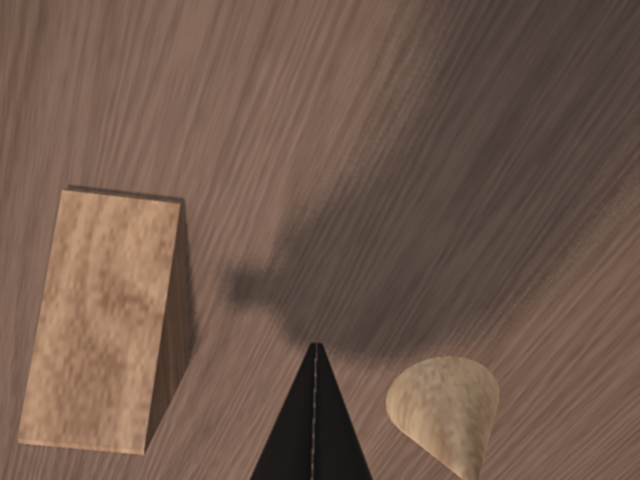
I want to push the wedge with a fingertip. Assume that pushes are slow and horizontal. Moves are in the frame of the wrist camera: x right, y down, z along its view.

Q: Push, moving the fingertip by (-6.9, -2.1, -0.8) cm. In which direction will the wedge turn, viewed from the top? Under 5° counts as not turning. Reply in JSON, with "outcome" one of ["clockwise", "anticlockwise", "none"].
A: {"outcome": "anticlockwise"}

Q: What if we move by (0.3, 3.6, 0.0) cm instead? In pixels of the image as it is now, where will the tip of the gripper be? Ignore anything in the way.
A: (325, 448)
